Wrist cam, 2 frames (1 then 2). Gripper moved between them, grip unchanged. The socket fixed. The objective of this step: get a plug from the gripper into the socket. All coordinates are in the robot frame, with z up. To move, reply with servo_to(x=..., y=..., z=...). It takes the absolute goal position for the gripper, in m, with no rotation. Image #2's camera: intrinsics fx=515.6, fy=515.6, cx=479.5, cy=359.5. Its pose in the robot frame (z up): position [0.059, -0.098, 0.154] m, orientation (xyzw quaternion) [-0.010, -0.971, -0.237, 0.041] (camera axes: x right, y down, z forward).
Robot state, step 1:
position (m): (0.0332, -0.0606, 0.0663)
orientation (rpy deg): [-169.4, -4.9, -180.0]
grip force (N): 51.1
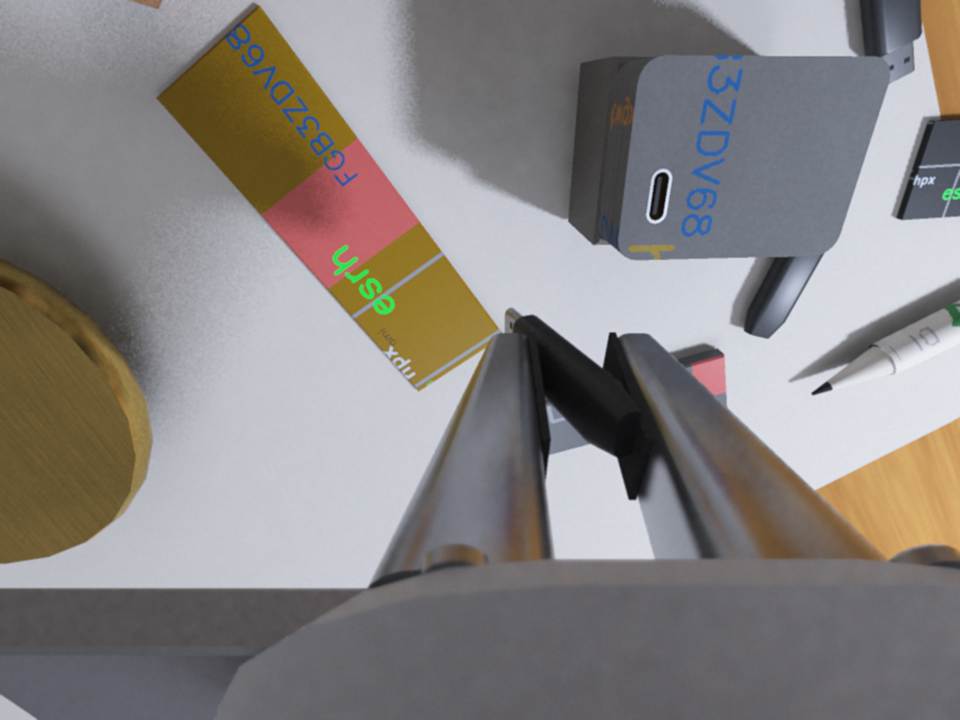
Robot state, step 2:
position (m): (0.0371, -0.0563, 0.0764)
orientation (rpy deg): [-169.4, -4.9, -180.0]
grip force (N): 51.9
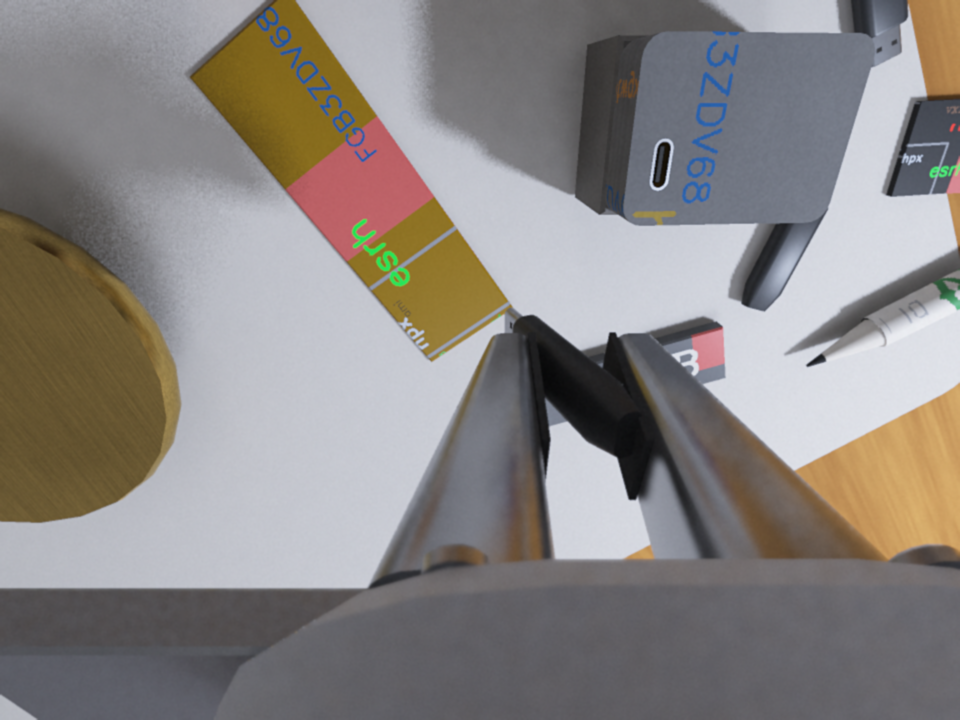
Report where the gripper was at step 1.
(0.0332, -0.0606, 0.0663)
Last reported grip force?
51.9 N
